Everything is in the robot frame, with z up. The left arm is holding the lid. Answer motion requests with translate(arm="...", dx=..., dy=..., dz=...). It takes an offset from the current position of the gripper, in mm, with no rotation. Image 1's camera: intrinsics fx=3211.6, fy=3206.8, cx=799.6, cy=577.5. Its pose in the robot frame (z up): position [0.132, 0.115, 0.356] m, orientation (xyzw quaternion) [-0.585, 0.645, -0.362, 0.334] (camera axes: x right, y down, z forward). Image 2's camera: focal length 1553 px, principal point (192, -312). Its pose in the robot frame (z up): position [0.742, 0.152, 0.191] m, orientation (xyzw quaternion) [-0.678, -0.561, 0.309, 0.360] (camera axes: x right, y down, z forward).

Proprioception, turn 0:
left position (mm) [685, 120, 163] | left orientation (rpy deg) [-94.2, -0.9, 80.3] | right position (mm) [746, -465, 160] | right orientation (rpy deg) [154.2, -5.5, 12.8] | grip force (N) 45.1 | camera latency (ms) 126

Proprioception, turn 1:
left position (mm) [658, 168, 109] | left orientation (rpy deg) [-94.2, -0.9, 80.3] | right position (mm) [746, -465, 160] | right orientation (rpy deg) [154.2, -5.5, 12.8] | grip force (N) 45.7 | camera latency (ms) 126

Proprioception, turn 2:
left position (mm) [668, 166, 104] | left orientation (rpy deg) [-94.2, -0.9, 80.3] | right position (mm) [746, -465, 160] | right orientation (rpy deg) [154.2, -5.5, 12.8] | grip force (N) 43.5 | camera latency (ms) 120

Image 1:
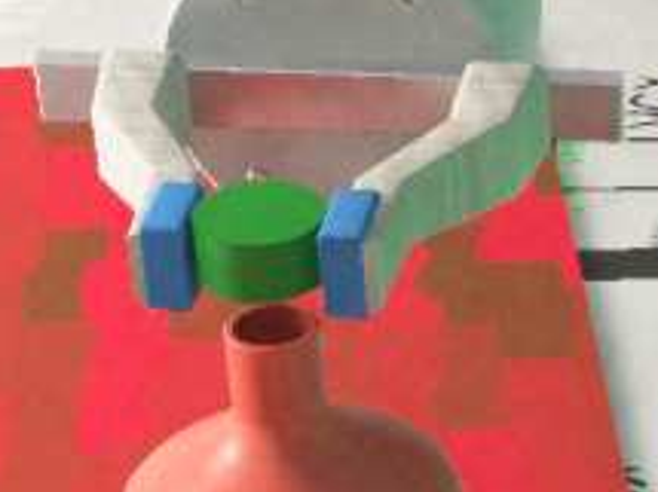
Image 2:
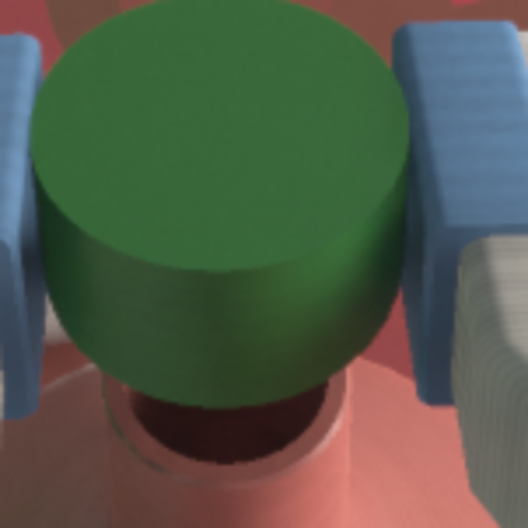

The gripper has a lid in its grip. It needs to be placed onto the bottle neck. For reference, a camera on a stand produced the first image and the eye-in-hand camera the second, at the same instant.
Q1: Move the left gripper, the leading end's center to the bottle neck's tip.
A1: translate(arm="left", dx=1, dy=0, dz=-12)

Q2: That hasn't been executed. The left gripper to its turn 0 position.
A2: translate(arm="left", dx=17, dy=-46, dz=59)

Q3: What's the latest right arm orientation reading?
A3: [154.2, -5.5, 12.8]

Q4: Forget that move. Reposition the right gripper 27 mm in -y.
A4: translate(arm="right", dx=0, dy=-27, dz=0)
